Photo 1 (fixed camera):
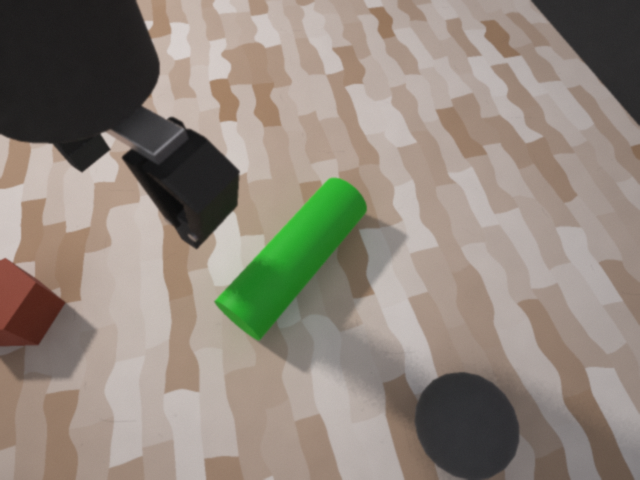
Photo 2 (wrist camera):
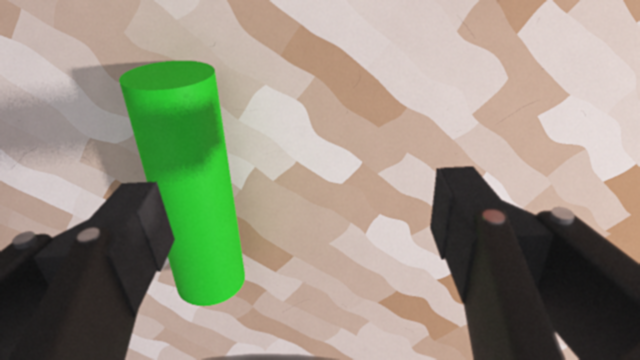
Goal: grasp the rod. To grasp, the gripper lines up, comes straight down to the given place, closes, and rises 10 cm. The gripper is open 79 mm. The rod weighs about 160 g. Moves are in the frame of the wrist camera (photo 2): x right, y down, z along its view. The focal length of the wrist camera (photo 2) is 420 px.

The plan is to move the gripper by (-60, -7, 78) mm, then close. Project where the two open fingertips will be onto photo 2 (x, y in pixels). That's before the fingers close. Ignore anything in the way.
(100, 184) and (262, 176)

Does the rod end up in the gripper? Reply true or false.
false
